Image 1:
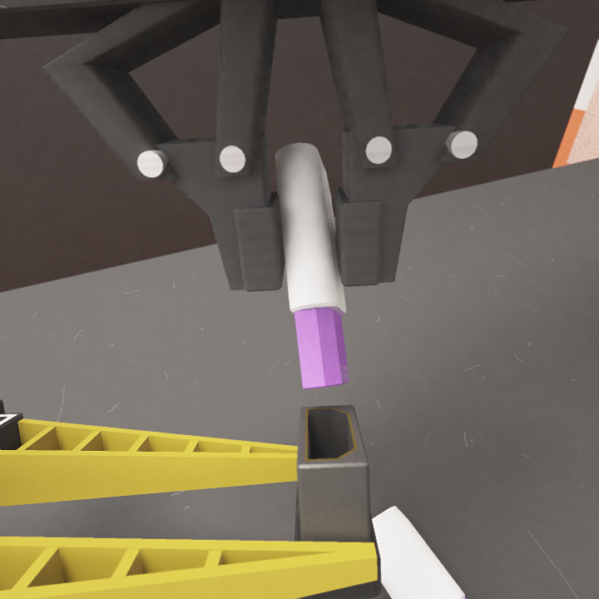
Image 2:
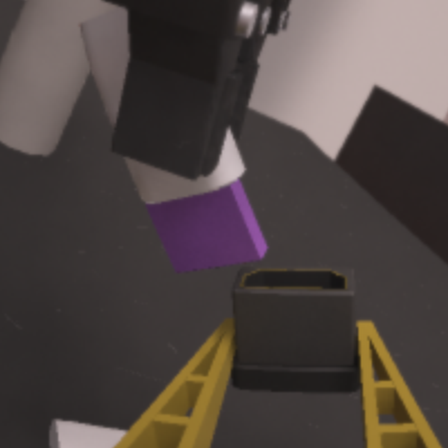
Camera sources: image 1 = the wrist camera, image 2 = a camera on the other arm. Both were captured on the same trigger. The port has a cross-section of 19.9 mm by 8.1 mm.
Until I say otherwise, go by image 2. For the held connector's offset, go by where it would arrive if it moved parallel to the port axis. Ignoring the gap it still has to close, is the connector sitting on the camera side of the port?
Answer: No
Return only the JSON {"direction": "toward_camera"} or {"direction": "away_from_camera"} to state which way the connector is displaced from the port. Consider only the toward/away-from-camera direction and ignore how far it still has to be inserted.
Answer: {"direction": "away_from_camera"}
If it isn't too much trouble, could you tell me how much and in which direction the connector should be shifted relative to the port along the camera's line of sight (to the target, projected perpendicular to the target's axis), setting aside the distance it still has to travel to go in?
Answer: 2.9 mm toward the camera
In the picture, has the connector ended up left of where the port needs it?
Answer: Yes
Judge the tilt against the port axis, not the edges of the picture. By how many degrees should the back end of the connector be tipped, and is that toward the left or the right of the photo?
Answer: 19°, toward the right.
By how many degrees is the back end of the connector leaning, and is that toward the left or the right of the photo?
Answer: 19°, toward the left.
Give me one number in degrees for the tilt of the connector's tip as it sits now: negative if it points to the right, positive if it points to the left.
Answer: -19°
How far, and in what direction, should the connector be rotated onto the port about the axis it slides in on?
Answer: 10 degrees counterclockwise
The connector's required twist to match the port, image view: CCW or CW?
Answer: CCW
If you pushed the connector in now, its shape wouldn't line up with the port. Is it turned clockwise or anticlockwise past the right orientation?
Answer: It's turned clockwise past it.
